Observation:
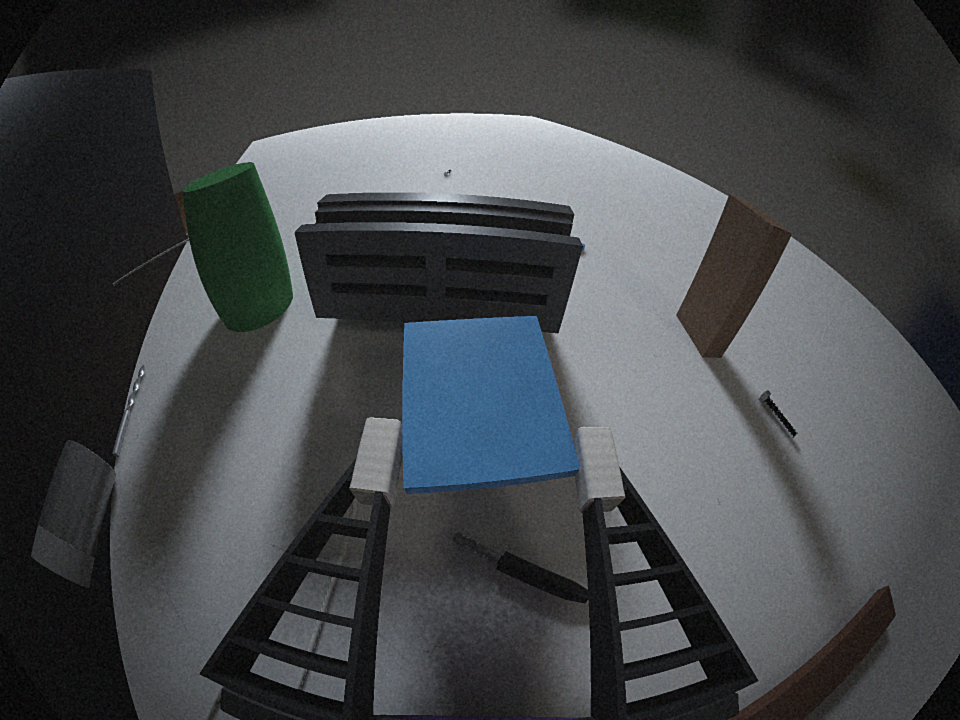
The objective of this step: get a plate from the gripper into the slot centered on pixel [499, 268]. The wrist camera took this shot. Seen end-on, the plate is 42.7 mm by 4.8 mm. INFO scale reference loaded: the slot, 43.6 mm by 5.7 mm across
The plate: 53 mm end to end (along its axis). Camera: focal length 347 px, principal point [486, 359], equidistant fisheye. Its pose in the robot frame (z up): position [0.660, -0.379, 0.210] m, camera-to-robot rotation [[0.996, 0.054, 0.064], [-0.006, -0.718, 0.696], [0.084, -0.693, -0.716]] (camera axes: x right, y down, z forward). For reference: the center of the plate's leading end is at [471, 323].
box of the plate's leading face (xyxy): [404, 315, 536, 332]
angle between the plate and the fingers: 10°
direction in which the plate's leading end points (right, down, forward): [-0.13, -0.79, 0.60]
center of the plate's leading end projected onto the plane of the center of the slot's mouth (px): [475, 267]
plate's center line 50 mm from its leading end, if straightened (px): [461, 465]
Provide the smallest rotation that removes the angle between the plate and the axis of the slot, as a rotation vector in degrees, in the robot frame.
[-6, 0, -9]
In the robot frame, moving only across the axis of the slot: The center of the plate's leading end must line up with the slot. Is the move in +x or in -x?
+x
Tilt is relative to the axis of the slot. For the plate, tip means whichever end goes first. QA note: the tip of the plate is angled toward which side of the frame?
Left
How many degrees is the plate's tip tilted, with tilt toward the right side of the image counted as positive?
-8°
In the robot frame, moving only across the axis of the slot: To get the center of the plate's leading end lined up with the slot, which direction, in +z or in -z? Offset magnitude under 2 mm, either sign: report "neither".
neither
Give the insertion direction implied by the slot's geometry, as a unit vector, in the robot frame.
[0.02, 1.00, 0.00]
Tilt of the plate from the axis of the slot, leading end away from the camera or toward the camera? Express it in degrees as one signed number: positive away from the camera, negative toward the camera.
-6
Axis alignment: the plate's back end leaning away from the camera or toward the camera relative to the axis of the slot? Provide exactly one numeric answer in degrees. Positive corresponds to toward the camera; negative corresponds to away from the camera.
-6
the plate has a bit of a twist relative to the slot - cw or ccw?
ccw
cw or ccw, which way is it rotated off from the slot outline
ccw
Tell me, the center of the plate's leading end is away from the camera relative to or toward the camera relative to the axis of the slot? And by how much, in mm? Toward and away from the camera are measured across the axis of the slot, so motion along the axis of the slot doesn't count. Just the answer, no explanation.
0.0 mm
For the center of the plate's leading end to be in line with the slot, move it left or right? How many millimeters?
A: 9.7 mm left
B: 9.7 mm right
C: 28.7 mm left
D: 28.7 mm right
B
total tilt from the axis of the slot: 10°
